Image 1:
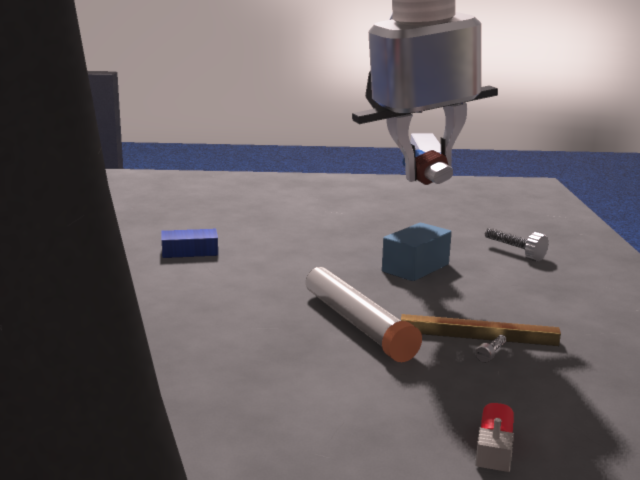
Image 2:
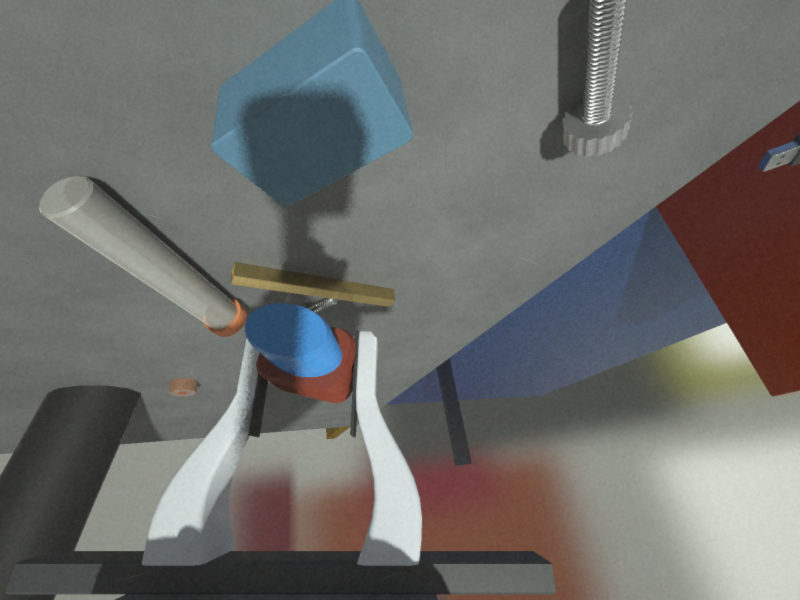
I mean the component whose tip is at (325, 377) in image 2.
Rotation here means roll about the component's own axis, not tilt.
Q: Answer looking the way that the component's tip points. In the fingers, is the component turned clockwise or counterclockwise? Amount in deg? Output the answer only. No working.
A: Clockwise, 13°

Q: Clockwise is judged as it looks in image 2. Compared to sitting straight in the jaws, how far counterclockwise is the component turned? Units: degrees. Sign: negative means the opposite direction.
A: -13

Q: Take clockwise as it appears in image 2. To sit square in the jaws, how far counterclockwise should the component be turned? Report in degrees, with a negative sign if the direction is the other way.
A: +13

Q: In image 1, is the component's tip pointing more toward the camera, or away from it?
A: Toward

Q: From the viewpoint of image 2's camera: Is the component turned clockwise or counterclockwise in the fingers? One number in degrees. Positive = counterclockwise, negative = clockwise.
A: -13
